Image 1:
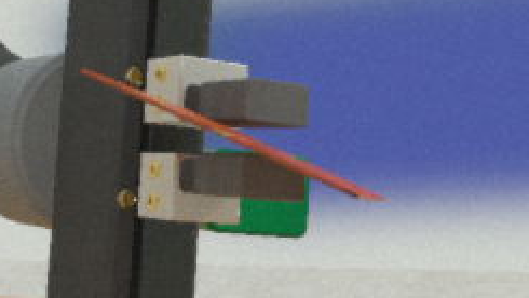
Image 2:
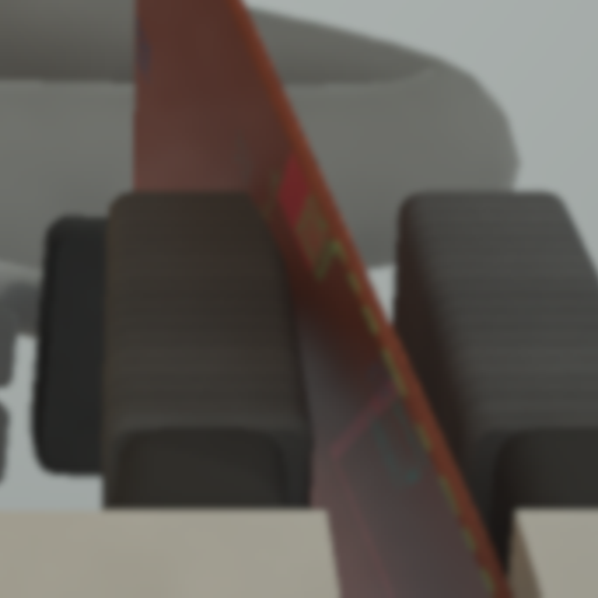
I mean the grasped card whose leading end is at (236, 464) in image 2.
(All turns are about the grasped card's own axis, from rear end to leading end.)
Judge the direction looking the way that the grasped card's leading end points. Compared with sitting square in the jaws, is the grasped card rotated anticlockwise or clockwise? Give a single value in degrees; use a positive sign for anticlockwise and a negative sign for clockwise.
+21
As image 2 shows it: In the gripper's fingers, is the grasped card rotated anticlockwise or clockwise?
anticlockwise
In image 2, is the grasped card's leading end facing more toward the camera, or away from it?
away
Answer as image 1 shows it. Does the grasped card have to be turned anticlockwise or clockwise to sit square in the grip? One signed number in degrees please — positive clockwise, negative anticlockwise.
-21
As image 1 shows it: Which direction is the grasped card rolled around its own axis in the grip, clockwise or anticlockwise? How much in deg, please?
21° clockwise
